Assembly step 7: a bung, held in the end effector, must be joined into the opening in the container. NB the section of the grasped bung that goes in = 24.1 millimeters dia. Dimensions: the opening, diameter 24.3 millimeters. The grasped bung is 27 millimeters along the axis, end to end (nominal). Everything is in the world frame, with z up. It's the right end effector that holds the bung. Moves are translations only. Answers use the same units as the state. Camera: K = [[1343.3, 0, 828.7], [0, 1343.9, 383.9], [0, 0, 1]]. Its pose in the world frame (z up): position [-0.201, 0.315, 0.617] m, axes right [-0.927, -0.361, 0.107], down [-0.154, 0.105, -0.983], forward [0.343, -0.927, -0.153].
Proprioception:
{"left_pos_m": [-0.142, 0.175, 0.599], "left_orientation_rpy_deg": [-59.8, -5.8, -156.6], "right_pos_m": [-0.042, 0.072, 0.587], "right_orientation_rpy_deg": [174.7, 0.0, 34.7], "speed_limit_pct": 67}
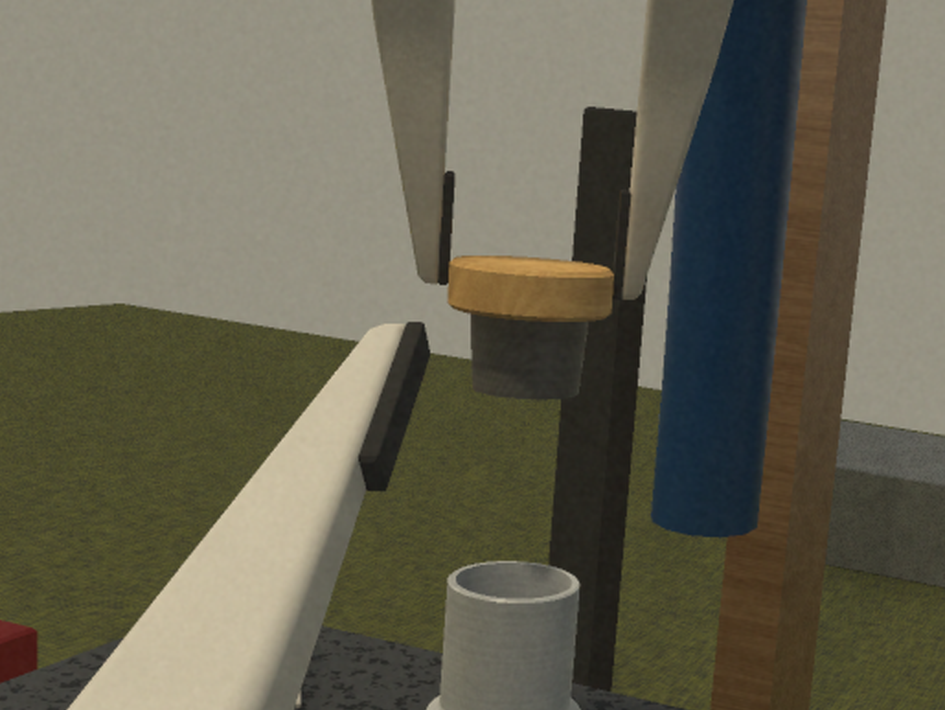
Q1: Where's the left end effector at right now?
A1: [-0.142, 0.175, 0.599]

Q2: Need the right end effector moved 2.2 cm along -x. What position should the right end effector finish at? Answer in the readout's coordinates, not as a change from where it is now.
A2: [-0.064, 0.072, 0.587]

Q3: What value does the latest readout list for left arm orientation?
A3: [-59.8, -5.8, -156.6]
